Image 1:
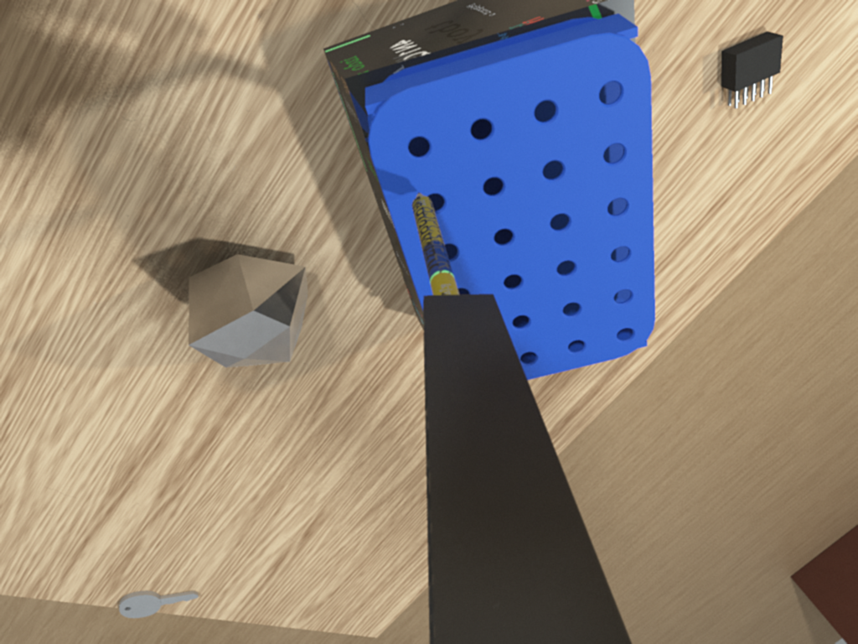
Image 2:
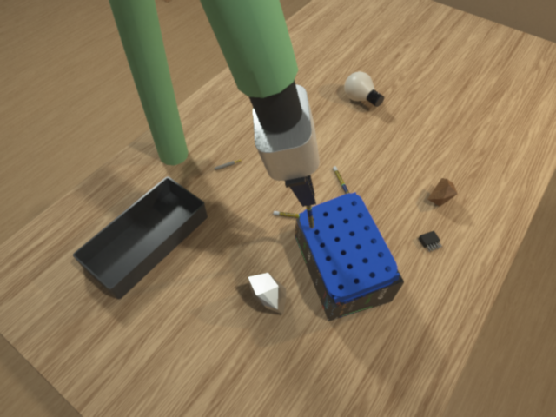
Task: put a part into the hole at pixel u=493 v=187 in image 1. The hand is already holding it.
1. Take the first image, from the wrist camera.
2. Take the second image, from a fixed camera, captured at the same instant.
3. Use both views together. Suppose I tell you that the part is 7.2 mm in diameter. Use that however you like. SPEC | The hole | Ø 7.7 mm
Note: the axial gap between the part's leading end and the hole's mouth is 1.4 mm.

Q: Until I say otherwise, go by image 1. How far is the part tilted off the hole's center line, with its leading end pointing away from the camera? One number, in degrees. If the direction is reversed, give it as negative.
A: 0.4
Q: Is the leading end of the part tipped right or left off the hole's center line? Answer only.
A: Left
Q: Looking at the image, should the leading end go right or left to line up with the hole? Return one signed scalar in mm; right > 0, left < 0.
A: 27
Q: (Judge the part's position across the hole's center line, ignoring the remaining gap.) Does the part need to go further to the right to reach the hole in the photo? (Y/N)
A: Y
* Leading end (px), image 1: (418, 193)
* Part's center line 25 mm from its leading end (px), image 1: (427, 226)
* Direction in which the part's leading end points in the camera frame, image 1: [-0.13, -0.61, 0.78]
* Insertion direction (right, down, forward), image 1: [-0.08, -0.63, 0.78]
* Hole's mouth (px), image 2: (331, 226)
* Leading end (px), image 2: (312, 229)
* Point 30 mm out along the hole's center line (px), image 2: (329, 216)
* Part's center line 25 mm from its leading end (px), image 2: (310, 220)
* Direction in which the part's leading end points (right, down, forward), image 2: [0.16, 0.52, 0.84]
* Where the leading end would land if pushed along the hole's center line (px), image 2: (312, 229)
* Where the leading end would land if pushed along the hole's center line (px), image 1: (418, 191)
